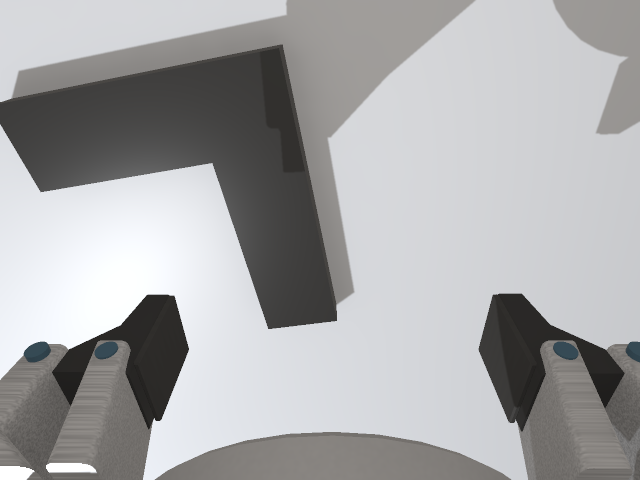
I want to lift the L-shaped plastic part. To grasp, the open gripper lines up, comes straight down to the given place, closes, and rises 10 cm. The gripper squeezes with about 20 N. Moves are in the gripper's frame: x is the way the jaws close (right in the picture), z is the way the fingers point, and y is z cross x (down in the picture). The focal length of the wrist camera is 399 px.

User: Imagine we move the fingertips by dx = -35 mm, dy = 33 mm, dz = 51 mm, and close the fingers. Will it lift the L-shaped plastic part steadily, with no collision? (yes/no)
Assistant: yes
